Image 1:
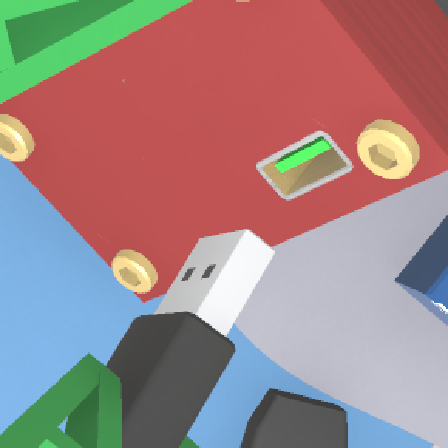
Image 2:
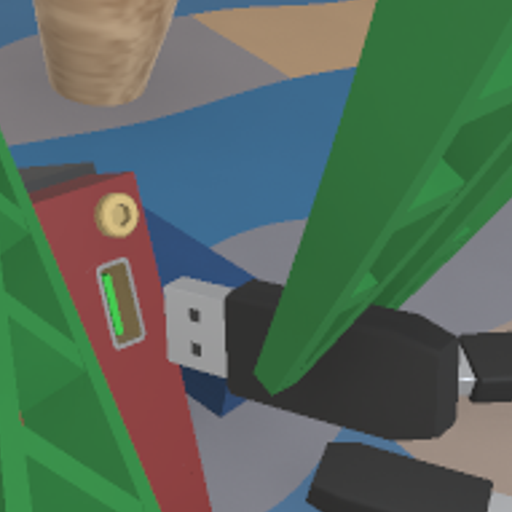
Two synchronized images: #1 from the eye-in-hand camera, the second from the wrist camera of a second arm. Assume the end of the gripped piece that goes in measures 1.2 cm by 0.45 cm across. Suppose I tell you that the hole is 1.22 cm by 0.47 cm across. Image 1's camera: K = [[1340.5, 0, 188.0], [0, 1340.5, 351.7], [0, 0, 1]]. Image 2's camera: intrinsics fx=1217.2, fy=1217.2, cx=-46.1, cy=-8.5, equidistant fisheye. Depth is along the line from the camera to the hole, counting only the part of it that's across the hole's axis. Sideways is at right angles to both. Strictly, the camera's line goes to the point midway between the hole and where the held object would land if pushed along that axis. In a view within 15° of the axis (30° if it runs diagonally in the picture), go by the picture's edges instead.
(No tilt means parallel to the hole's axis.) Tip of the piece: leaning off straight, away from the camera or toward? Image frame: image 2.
Toward

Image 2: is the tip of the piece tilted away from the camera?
no

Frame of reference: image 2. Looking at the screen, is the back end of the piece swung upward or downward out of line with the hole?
downward

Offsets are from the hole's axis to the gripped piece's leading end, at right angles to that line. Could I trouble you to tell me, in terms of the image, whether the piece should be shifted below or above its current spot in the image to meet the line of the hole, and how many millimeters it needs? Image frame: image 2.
Above, 1.5 mm

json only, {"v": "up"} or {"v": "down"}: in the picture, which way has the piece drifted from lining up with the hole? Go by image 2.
{"v": "down"}
